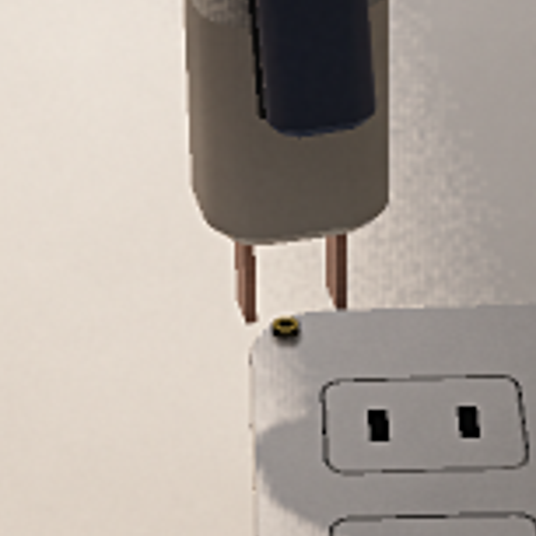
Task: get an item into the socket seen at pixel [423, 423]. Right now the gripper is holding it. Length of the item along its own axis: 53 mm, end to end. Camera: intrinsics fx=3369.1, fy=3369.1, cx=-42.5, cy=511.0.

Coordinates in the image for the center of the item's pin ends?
(291, 306)
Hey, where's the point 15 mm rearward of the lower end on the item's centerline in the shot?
(289, 213)
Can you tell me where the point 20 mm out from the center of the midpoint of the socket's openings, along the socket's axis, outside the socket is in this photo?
(424, 306)
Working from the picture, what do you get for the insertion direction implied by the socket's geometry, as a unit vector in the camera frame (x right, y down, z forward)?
[0.07, 0.79, 0.60]
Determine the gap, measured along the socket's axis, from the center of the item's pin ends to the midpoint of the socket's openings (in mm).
21.3 mm
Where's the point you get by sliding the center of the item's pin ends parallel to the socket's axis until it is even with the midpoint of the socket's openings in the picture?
(293, 430)
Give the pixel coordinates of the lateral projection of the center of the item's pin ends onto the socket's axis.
(424, 299)
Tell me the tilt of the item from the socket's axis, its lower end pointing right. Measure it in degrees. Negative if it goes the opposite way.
0
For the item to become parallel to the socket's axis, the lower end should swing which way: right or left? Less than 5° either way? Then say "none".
none
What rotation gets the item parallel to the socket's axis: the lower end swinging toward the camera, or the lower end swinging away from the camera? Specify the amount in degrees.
away, 1°
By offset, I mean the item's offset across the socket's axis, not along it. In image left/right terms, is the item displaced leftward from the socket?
Yes
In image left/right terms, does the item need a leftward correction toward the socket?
No
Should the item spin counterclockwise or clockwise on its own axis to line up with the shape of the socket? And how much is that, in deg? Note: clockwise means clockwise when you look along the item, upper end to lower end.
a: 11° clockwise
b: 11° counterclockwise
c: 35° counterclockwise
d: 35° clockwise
a
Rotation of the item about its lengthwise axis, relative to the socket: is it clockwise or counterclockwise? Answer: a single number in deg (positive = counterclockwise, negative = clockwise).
11
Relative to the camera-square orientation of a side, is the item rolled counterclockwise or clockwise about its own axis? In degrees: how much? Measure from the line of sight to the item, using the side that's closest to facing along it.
counterclockwise, 12°
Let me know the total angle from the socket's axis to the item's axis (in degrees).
1°
